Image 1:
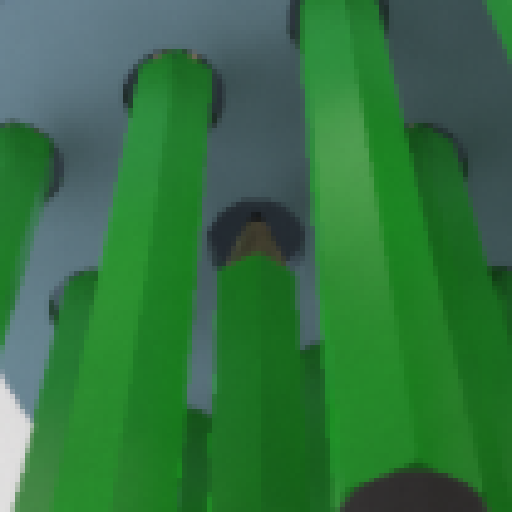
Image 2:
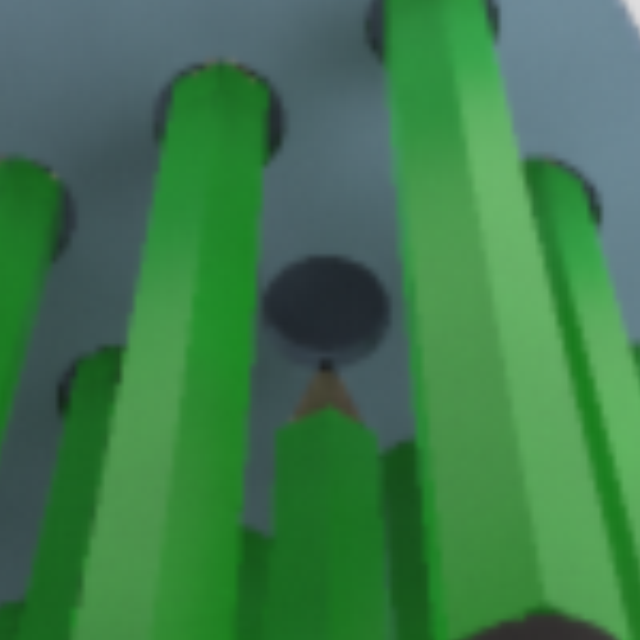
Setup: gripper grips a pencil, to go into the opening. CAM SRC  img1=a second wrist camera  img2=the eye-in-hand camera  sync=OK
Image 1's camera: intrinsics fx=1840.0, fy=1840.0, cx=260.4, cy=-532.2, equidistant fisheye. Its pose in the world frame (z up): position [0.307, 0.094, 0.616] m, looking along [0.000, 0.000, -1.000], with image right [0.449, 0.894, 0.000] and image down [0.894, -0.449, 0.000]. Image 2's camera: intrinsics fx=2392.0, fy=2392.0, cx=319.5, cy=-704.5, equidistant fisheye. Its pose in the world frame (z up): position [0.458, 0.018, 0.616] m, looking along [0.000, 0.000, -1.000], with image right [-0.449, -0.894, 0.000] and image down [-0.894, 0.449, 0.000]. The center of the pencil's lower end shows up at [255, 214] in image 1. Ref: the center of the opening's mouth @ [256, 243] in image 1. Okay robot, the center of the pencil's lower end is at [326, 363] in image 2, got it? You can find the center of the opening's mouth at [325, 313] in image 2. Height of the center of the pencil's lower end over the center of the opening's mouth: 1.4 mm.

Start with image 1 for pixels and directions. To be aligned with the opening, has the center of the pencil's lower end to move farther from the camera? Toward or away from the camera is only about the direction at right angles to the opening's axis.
yes
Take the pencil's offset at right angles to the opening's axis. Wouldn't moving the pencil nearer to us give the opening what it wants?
No
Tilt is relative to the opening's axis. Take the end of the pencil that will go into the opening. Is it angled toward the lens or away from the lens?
Toward the lens
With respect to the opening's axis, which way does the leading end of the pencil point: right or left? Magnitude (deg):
0°
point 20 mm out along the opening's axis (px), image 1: [255, 324]
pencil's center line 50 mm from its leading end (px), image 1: [256, 461]
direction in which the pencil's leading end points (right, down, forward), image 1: [0.00, -0.03, 1.00]
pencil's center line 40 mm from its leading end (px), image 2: [325, 589]
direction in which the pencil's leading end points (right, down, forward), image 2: [0.00, 0.03, 1.00]
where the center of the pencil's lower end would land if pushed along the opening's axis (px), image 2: [326, 356]
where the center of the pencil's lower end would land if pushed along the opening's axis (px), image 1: [255, 209]
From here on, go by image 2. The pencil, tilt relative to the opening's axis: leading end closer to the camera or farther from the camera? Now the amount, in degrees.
farther, 2°
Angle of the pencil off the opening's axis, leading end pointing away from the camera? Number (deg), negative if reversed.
2
